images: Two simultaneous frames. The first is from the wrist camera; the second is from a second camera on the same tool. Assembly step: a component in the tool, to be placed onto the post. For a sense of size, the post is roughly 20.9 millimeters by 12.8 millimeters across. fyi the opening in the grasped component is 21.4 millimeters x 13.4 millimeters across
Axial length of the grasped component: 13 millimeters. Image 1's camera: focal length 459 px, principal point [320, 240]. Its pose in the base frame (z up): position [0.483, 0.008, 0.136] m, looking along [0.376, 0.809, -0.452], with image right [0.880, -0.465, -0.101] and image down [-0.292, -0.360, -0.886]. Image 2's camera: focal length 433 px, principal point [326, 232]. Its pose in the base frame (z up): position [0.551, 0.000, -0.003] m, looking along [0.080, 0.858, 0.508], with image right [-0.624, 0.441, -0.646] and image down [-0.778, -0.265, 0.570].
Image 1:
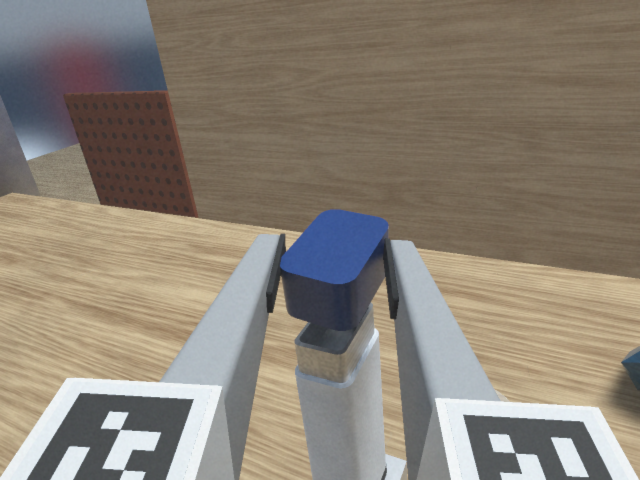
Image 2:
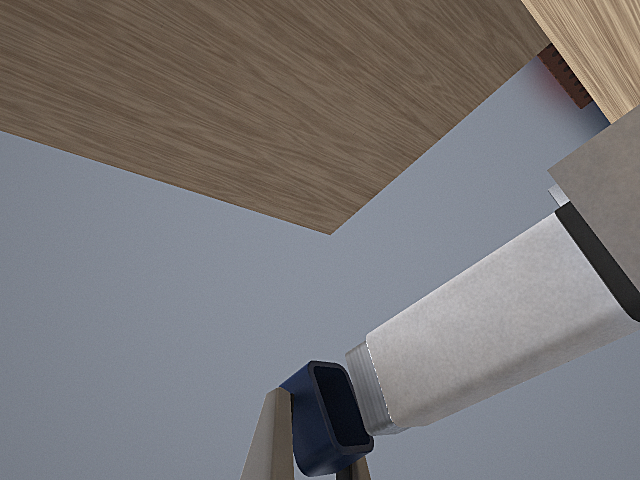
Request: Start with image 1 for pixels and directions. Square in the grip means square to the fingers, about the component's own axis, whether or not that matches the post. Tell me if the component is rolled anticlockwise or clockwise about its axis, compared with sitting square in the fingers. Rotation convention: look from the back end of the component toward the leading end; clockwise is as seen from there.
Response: Clockwise

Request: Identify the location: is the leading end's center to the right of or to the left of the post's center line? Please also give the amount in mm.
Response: Right, 1.7 mm

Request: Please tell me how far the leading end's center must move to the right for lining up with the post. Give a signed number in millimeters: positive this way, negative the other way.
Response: -1.7

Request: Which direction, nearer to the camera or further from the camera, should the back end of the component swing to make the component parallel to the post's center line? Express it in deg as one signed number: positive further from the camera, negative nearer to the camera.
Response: 8

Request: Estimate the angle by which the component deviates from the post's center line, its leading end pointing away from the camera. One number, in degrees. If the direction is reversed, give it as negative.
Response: 8
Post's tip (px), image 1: [335, 322]
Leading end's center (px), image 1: [339, 288]
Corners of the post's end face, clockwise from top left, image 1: [329, 294], [375, 302], [342, 356], [291, 343]
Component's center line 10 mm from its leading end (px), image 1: [336, 253]
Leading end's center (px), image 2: [341, 404]
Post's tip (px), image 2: [371, 391]
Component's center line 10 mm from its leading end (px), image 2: [316, 421]
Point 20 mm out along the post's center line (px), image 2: [321, 419]
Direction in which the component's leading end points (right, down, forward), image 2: [0.67, -0.63, -0.38]
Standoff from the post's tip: 9.8 mm
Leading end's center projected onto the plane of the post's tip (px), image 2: [366, 389]
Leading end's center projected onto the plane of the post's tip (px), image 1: [342, 322]
